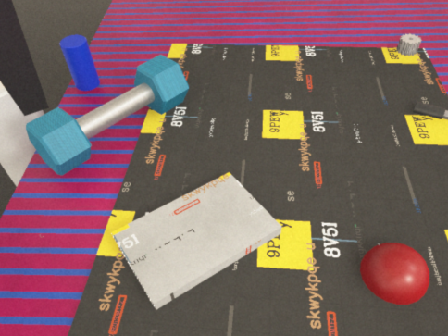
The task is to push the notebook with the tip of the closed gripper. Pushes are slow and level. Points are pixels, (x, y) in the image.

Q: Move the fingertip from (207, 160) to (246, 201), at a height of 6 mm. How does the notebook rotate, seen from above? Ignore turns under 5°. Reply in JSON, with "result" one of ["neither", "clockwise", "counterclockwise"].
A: {"result": "clockwise"}
